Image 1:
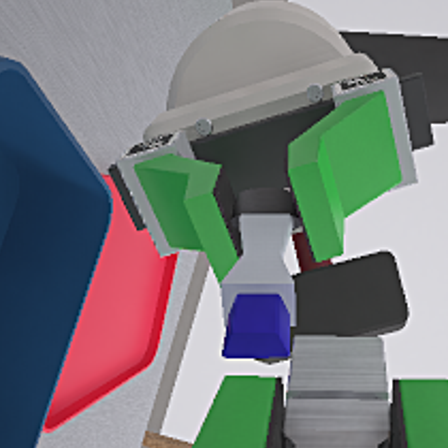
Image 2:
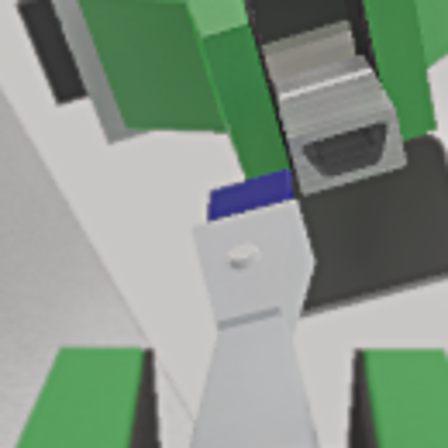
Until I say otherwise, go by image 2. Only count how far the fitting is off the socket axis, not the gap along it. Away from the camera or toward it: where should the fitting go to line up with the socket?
Toward it
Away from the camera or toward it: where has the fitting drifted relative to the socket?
Away from it
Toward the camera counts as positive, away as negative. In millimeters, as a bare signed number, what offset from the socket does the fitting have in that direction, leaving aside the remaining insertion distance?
-1.6
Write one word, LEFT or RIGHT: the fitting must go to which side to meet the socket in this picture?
RIGHT
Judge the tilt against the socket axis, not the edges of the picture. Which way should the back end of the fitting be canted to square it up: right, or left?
It should be canted right.
